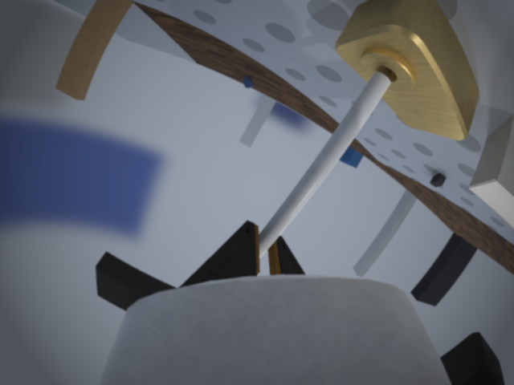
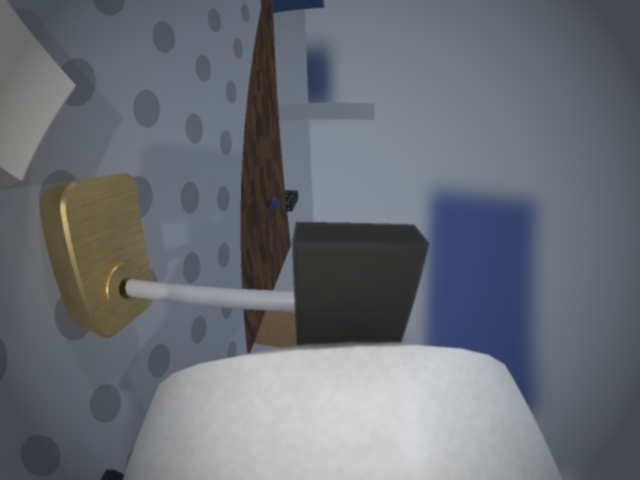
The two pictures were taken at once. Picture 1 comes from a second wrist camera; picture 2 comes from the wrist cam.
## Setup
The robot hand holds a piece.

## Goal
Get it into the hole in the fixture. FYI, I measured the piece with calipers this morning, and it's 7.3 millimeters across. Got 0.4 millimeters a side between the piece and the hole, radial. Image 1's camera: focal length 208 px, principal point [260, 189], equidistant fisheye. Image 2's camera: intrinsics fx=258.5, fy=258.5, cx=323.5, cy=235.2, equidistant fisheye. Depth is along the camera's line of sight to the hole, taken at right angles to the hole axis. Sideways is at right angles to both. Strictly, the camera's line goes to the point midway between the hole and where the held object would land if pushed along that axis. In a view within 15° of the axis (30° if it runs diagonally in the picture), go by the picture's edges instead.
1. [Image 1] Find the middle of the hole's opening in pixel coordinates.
[386, 73]

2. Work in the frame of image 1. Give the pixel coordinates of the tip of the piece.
[382, 77]

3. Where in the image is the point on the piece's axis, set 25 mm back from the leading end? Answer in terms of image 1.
[348, 129]

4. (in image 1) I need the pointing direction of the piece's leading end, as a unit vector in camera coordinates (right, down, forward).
[0.52, -0.77, -0.36]

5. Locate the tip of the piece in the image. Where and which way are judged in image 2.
[130, 287]

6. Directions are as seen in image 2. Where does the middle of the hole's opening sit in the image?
[126, 288]

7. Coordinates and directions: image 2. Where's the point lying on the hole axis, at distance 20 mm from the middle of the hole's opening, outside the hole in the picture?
[157, 296]

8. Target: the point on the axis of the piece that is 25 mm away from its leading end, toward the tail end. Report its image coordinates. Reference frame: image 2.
[177, 293]

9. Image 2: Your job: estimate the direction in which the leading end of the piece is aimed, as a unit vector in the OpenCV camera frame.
[-1.00, -0.02, -0.03]

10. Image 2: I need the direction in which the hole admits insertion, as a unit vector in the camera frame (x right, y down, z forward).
[-0.99, -0.04, 0.12]

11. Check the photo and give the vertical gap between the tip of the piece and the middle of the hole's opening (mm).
1.8 mm

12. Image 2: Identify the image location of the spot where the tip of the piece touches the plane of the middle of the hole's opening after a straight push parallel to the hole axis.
[128, 287]

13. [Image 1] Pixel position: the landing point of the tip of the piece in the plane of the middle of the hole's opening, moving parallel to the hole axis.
[383, 74]

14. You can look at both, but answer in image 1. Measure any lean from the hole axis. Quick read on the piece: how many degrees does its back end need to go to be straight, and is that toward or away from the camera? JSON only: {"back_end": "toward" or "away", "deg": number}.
{"back_end": "toward", "deg": 6}

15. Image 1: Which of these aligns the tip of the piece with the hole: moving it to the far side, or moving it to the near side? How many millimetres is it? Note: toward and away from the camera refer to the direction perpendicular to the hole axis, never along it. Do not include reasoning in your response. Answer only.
Near side, 1.1 mm

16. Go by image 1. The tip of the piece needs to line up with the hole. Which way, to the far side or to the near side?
Near side

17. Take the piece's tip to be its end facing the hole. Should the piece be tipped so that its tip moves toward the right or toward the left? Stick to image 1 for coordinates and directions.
Its tip should move toward the left.

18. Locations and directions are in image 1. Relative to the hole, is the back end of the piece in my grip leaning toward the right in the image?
No

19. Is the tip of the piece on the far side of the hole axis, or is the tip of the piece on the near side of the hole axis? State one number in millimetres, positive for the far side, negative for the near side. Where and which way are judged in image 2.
+0.9

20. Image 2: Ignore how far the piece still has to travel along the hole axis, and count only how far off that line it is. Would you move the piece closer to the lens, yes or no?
Yes
